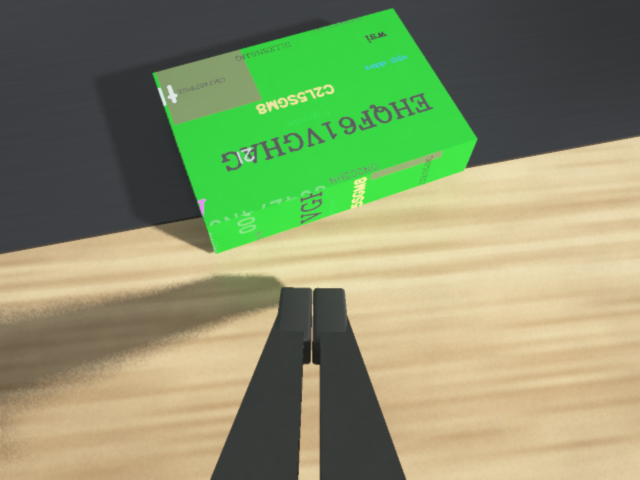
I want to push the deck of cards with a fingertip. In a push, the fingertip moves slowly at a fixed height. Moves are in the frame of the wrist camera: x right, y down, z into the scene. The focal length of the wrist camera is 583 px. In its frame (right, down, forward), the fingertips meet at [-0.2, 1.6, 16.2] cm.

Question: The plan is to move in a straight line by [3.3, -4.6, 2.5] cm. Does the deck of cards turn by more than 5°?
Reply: Yes.
